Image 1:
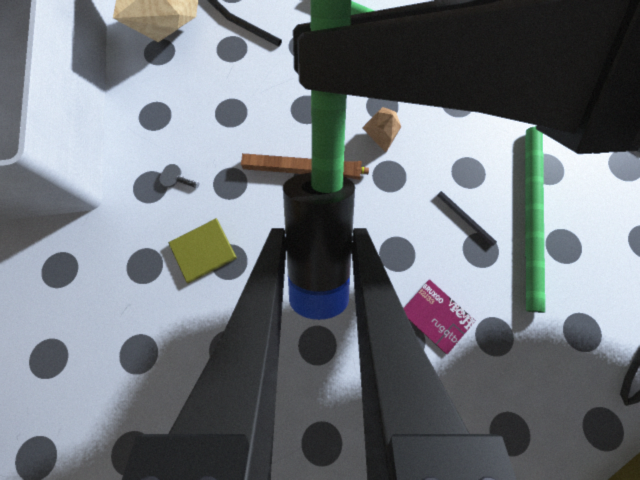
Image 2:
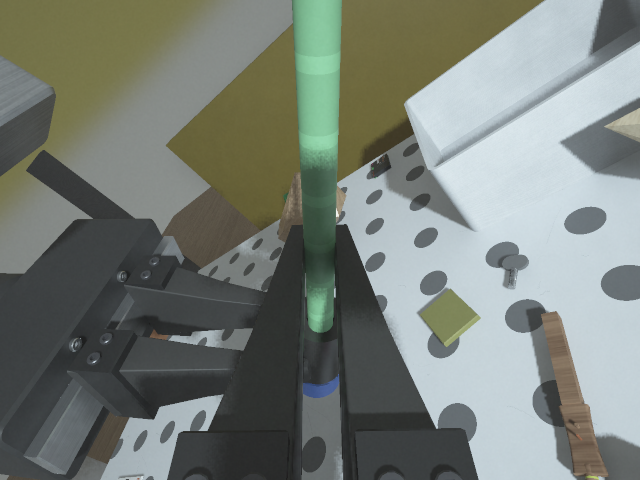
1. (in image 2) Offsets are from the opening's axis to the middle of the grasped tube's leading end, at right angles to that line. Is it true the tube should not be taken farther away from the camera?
No
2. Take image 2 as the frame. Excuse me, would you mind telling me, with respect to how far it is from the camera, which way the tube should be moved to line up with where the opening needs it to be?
Farther from the camera
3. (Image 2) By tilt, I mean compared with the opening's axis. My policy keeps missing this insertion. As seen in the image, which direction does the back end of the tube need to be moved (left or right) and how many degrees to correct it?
Right, 3 degrees
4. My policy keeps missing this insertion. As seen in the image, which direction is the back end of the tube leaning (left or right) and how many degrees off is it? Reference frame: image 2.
Left, 3 degrees
